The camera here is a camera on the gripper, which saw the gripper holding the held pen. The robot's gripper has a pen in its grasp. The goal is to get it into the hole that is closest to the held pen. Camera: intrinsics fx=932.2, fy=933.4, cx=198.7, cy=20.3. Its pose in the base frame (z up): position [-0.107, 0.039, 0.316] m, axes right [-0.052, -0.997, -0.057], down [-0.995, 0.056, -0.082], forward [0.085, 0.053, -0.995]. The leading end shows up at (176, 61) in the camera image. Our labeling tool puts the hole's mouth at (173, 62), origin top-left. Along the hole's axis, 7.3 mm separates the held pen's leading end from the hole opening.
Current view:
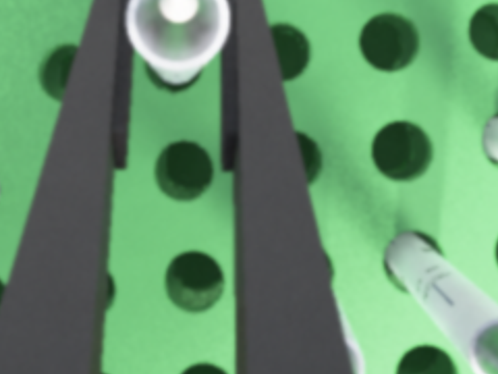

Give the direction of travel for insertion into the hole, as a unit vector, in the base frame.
[0.00, 0.00, -1.00]

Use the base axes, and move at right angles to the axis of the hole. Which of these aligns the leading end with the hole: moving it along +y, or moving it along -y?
+y

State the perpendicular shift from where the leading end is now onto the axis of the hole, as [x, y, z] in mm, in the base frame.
[0.1, 1.3, 0.0]

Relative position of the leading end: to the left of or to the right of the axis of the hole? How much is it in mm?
1.3 mm right

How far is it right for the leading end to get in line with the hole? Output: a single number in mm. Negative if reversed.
-1.3

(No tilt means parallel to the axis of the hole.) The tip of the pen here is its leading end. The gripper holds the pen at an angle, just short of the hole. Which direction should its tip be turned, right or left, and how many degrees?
Right, 5 degrees

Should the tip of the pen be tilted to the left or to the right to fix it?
The tip should be tilted to the right.
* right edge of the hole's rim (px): (202, 62)
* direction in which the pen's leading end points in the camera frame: [-0.02, 0.08, 1.00]
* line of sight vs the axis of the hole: 5°
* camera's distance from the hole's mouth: 19.2 cm
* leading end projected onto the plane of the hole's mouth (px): (179, 62)
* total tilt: 5°
